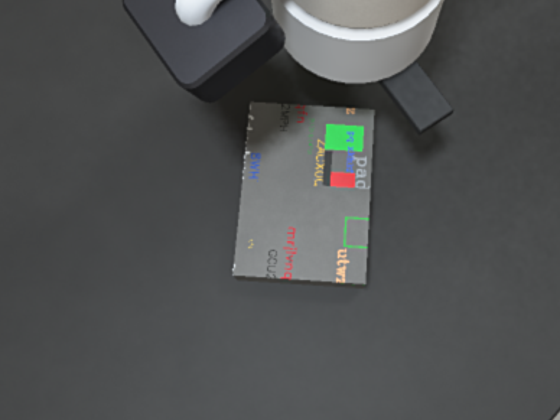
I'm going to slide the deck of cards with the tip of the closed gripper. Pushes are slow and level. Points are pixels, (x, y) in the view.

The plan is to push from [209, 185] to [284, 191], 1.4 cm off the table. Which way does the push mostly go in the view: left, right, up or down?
right

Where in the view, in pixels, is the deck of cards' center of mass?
[306, 194]

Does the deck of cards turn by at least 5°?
No.
